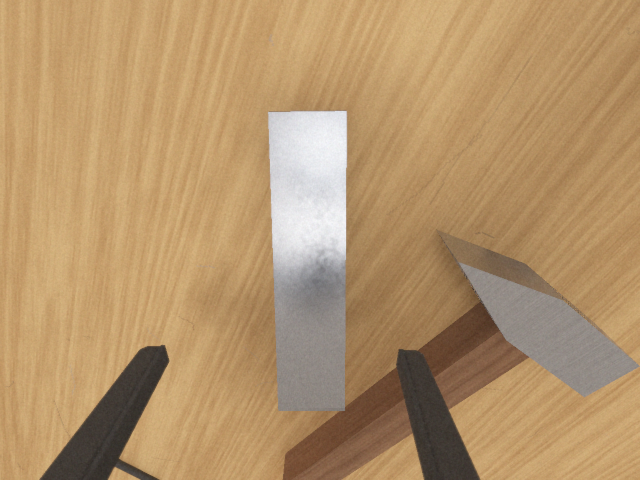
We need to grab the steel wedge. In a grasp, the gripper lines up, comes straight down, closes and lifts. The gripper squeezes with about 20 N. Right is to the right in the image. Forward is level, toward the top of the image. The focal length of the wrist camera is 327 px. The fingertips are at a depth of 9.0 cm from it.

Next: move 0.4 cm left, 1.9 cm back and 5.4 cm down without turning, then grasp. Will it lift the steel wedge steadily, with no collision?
Yes

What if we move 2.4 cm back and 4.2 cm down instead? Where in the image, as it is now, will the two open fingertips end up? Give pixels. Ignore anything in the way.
[222, 316] and [370, 318]

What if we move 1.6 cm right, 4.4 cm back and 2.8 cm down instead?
[258, 378] and [410, 380]

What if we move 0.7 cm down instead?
[178, 333] and [392, 337]
